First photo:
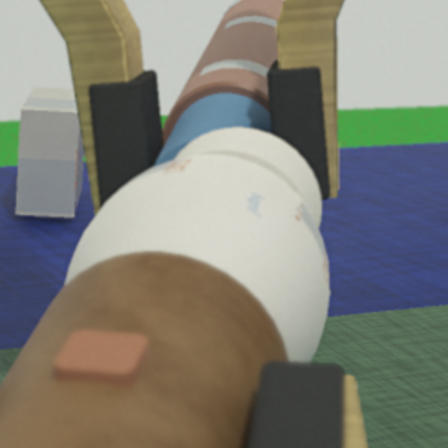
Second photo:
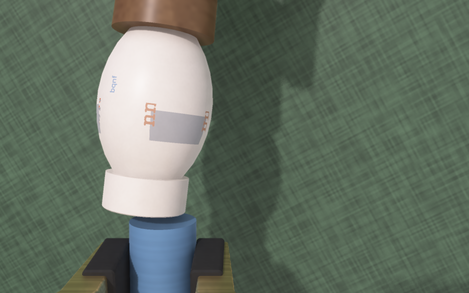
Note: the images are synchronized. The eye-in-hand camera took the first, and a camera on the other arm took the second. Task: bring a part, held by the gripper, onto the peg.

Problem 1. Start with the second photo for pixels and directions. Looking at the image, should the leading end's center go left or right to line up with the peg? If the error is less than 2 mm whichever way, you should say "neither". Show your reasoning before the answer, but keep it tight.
Leading end at (144, 208), peg at (163, 220)
Gap along the axis ≈ 3.6 mm
Pushed straight on, it lands at (144, 220)
Its miss has a component of 18.7 px left
Scale that way ≈ 3.41 px/mm
Offset = 18.7 / 3.41 = 5.5 mm
=> Right
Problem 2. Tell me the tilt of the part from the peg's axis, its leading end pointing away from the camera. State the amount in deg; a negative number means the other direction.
-3
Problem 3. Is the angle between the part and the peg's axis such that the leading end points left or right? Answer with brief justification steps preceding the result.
Leading end at (144, 208)
50 mm back along its center line: (163, 39)
If it were straight, that would be at (142, 36)
The difference has a component of 20.7 px right
At about 3.53 px/mm, that's 20.7 / 3.53 = 5.9 mm
Its rear end leans asin(5.9 / 50) = 7° that way, so its leading end points left
=> Left
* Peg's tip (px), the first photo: (208, 201)
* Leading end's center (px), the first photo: (241, 203)
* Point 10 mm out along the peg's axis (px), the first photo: (201, 222)
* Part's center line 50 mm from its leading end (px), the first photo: (165, 364)
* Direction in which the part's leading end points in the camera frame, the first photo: [0.12, -0.28, 0.95]
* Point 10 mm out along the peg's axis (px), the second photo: (162, 187)
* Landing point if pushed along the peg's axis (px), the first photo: (243, 196)
